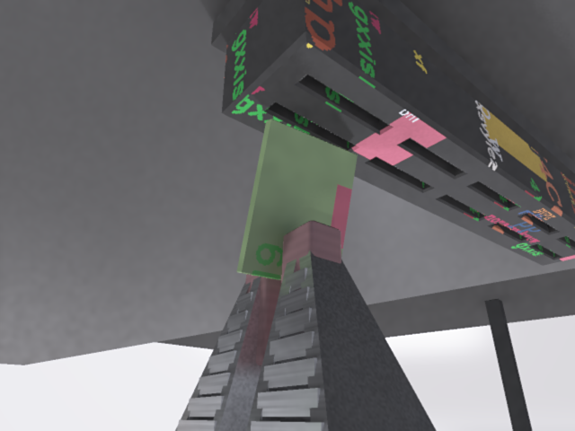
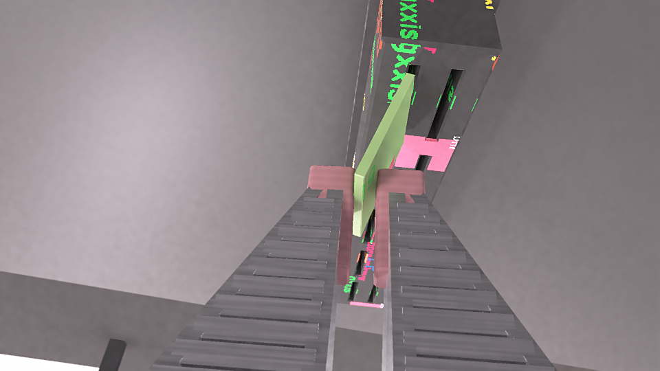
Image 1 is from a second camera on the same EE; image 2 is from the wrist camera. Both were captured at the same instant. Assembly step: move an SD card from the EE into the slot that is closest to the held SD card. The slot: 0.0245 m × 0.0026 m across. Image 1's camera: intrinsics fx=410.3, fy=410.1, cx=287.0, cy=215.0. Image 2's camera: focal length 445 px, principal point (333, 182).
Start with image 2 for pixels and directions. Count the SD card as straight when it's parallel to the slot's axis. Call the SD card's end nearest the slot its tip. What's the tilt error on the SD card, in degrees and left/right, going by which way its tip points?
19° right
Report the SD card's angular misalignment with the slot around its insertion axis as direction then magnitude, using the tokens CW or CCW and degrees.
CCW 5
